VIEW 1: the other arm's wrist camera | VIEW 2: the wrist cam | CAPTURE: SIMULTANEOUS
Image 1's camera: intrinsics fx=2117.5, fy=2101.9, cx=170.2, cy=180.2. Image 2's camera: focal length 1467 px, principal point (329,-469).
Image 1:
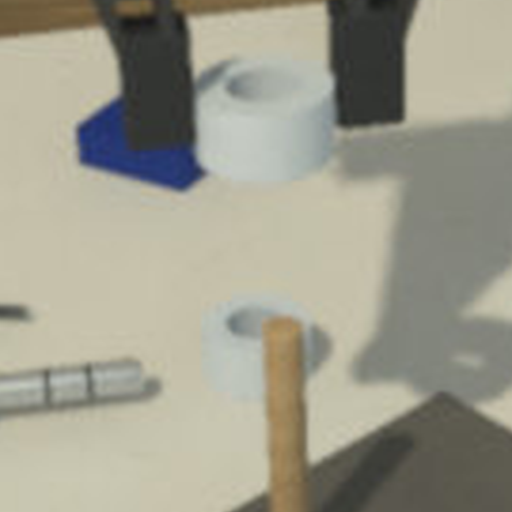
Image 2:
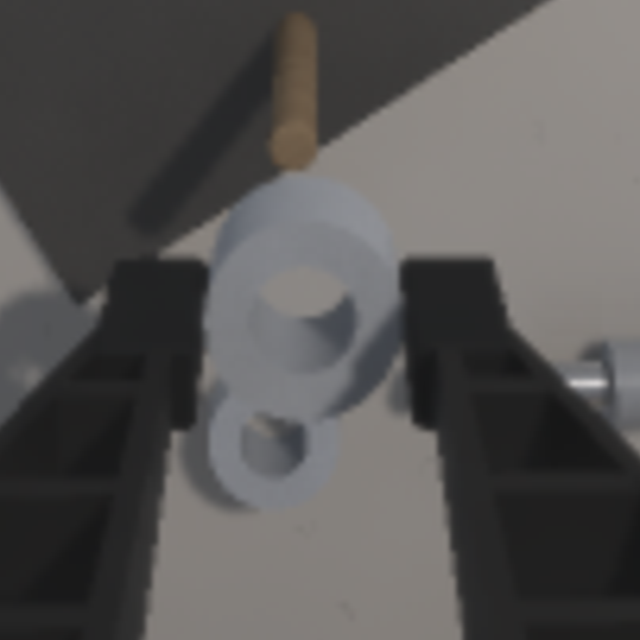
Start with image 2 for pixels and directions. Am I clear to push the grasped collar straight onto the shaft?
Yes. It's lined up and straight, so push it straight on.
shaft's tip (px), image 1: (282,324)
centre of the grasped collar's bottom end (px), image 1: (265,151)
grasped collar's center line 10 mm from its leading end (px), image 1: (263,88)
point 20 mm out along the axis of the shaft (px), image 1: (278,208)
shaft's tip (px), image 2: (294,149)
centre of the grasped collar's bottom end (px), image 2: (304,268)
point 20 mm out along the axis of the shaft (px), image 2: (292,221)
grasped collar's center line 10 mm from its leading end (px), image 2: (304,317)
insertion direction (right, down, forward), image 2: [-0.02, 0.02, 1.00]
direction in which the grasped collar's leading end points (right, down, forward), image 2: [-0.02, 0.01, 1.00]
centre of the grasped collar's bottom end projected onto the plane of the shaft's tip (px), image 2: (304,156)
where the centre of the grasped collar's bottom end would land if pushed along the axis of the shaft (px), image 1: (273,322)
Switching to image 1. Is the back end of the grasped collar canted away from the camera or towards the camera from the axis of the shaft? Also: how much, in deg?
0 degrees
